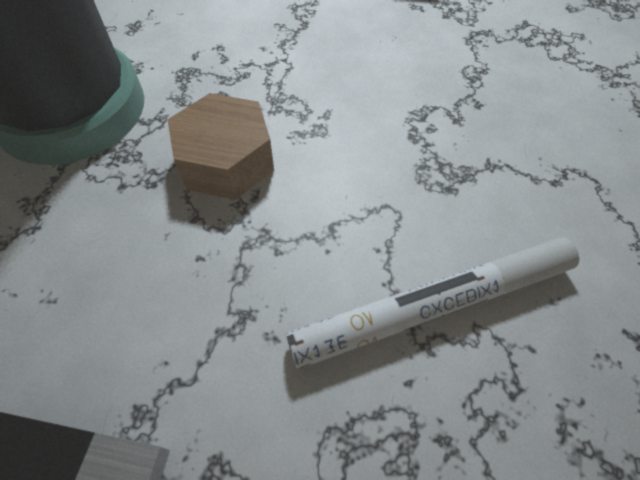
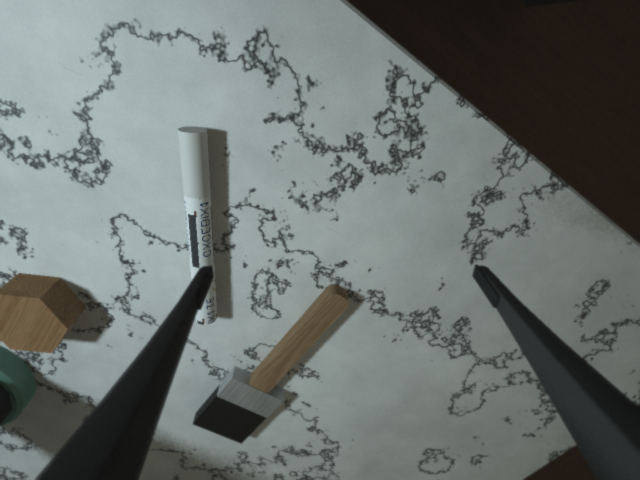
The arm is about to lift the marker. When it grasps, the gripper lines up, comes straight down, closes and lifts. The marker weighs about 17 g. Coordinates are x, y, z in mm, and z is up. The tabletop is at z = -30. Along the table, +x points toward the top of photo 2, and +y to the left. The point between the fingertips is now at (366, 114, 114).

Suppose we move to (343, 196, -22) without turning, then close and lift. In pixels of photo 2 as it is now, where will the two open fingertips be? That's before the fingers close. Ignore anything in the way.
(135, 184) and (257, 184)

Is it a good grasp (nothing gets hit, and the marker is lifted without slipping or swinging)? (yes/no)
yes
